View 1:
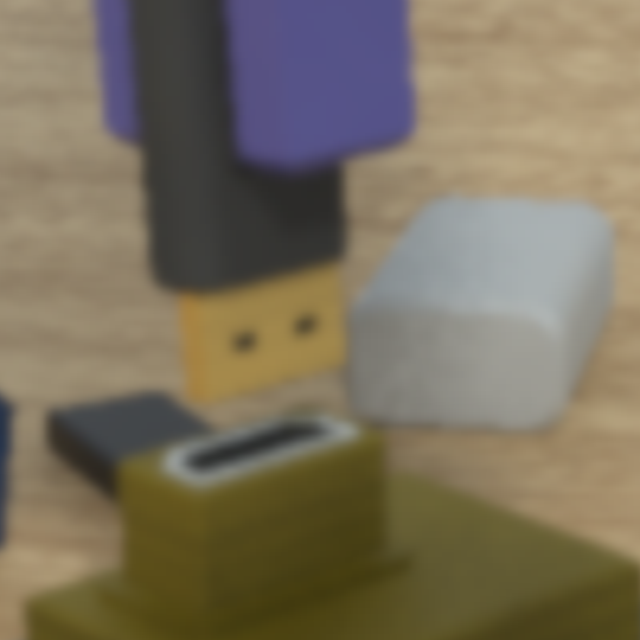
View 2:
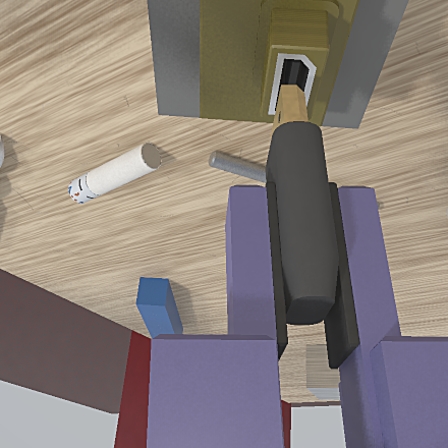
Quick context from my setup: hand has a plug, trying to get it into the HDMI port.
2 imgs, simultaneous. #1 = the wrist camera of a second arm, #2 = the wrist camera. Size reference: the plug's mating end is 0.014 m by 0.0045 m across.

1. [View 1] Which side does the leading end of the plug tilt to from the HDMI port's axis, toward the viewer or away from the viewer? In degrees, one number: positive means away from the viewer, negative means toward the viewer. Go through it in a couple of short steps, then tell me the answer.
If it were straight, the plug would be seen about 71° from end-on
It's seen about 75° from end-on
Its back end leans 75 - 71 = 4° away from the viewer, so its leading end points toward the viewer
=> -4
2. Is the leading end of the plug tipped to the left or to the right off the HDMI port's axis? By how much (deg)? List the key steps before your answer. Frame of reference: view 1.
Leading end at (260, 381)
10 mm back along its center line: (251, 259)
If it were straight, that would be at (258, 261)
The difference has a component of 7.3 px to the left
At about 12.8 px/mm, that's 7.3 / 12.8 = 0.6 mm
Its back end leans asin(0.6 / 10) = 3° that way, so its leading end points to the right
=> 3° right
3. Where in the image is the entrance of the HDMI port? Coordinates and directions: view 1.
(254, 446)
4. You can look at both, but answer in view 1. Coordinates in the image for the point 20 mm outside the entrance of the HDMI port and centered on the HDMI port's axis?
(249, 205)
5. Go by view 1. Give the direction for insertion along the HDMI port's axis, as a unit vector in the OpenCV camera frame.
[-0.01, 0.97, 0.25]
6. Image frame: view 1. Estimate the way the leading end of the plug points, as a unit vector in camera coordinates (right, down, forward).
[0.06, 0.98, 0.19]
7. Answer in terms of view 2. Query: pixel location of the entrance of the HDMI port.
(292, 86)
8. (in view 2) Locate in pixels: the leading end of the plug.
(287, 110)
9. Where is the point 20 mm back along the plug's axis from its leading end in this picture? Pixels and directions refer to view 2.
(297, 203)
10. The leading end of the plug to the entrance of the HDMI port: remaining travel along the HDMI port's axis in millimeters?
5.5 mm
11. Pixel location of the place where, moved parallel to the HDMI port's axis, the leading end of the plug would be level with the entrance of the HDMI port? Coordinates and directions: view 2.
(288, 87)
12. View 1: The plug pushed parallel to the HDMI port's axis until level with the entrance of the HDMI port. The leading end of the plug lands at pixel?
(262, 447)
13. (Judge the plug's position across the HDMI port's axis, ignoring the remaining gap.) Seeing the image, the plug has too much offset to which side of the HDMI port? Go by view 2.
The left
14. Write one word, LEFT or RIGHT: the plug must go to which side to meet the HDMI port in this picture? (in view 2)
RIGHT
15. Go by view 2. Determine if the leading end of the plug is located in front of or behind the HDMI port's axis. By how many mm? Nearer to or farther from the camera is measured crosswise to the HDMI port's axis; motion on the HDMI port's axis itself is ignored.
0.1 mm behind
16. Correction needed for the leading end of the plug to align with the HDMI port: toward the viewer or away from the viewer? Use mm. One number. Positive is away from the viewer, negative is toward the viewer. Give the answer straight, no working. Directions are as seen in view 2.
-0.1
